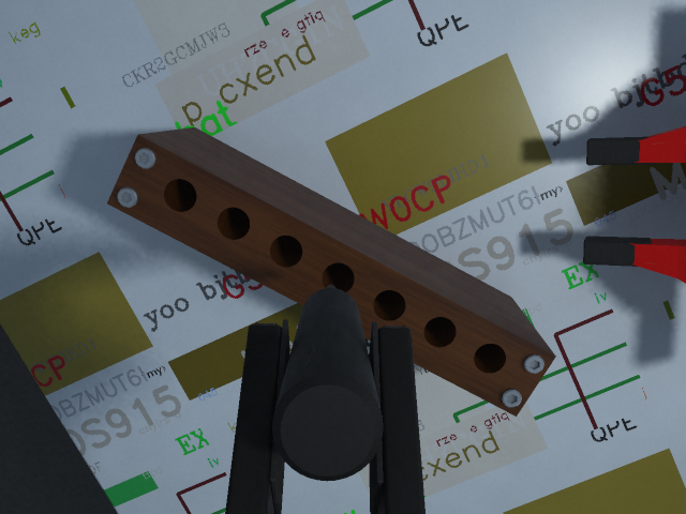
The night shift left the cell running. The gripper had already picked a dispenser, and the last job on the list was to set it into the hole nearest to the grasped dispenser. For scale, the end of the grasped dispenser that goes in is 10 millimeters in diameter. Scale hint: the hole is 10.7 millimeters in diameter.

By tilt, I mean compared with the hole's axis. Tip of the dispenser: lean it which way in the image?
Right
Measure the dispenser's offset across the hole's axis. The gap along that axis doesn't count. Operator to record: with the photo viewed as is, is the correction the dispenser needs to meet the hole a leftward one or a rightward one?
Rightward
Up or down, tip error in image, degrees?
Down 8°
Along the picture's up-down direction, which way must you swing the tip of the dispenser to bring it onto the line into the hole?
Upward
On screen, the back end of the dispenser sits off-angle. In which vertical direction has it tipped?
Up
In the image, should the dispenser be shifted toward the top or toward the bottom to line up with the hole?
Toward the bottom
